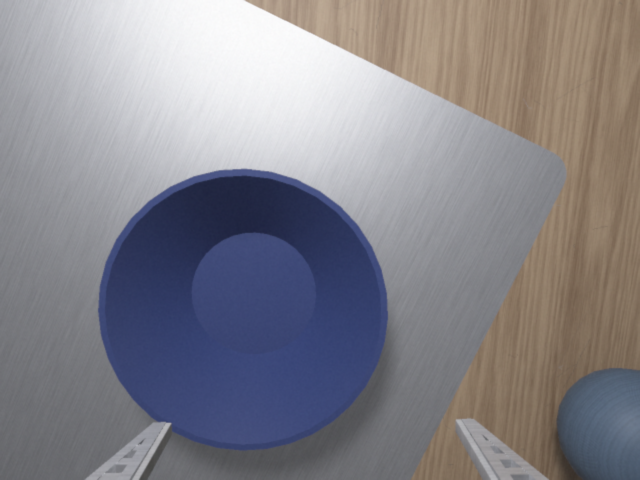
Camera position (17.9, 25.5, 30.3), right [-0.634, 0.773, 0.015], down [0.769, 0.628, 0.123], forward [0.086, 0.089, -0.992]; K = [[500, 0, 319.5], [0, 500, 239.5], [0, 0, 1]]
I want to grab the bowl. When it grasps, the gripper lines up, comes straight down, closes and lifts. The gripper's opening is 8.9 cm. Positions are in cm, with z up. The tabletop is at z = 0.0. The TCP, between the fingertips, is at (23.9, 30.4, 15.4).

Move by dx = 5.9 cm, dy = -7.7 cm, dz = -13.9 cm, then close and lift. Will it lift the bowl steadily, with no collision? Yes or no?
No

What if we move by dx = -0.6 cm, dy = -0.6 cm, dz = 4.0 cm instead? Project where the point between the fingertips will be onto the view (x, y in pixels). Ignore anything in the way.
(311, 478)

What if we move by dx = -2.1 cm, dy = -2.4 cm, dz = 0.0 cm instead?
(297, 328)

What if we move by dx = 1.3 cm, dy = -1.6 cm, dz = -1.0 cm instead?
(252, 411)

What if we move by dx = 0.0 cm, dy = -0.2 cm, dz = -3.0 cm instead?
(310, 384)

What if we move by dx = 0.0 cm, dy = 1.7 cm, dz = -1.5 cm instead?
(351, 434)

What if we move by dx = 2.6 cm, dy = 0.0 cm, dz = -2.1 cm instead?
(267, 452)

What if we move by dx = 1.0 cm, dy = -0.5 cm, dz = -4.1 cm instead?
(289, 387)

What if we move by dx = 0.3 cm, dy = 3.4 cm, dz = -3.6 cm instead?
(375, 438)
